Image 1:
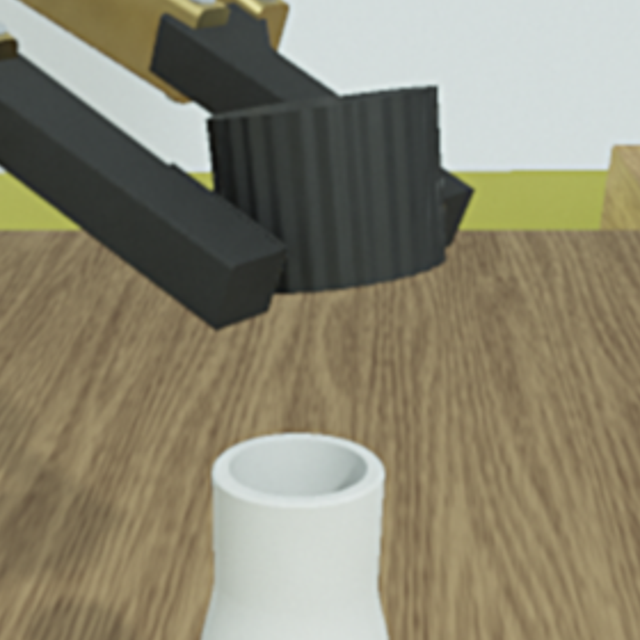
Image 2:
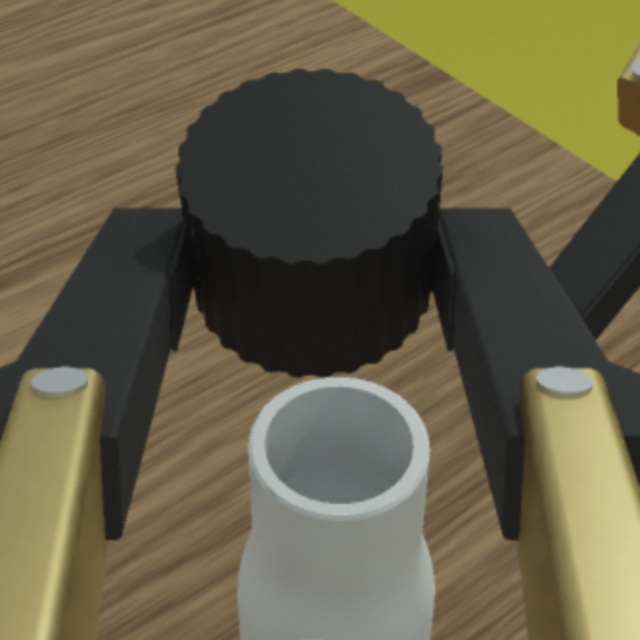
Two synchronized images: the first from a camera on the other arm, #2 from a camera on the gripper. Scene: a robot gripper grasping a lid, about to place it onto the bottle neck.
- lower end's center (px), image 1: [333, 271]
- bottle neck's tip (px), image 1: [297, 466]
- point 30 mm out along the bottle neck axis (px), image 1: [302, 264]
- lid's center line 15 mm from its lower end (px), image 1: [324, 155]
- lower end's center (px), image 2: [313, 276]
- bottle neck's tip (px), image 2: [338, 442]
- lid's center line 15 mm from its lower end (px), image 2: [310, 197]
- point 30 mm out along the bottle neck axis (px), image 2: [342, 283]
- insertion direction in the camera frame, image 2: [0.00, 0.79, 0.61]
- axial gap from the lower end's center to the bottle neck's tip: 29 mm
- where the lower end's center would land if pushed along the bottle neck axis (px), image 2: [313, 427]
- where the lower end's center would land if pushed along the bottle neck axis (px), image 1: [327, 464]

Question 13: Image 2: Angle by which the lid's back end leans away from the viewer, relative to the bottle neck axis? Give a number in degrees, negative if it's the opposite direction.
-10

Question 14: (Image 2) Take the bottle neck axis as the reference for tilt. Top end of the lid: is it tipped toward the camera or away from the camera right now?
toward

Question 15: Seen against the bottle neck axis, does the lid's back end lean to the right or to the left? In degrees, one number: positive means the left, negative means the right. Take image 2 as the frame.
1

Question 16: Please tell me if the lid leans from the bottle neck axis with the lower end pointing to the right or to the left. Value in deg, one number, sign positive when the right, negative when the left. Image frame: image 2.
1

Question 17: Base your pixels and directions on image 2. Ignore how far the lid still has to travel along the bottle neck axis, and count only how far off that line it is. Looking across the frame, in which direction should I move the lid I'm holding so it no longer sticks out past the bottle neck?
To the right.

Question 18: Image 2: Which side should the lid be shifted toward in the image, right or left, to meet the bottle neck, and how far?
Right, 4 mm

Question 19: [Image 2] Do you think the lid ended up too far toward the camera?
No

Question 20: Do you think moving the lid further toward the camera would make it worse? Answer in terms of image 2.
No

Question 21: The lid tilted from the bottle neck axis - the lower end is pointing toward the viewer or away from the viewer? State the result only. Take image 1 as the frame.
toward

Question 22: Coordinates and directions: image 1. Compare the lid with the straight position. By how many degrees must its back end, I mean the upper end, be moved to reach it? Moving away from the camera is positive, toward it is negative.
-7°
